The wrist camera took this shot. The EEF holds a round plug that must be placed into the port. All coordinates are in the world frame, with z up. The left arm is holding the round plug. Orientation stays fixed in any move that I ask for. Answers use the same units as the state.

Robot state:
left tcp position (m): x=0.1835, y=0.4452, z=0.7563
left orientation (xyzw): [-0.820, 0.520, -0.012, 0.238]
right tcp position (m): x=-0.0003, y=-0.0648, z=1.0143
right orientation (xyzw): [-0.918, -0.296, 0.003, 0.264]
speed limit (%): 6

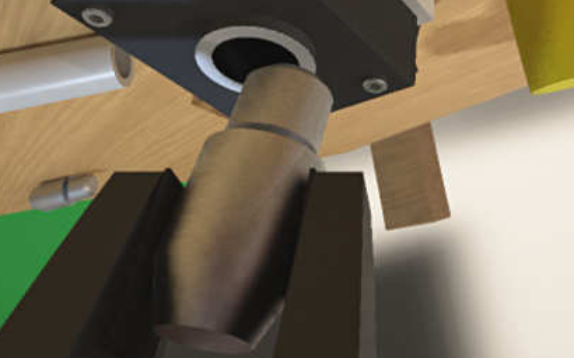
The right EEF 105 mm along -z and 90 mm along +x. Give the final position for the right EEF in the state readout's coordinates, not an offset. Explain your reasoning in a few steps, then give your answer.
Now at x=-0.0003, y=-0.0648, z=1.0143
Move by x=0.0900, y=0.0000, z=-0.1050
x: -0.0003 + 0.0900 = 0.0897
y: -0.0648 + 0.0000 = -0.0648
z: 1.0143 - 0.1050 = 0.9093
Final answer: x=0.0897, y=-0.0648, z=0.9093
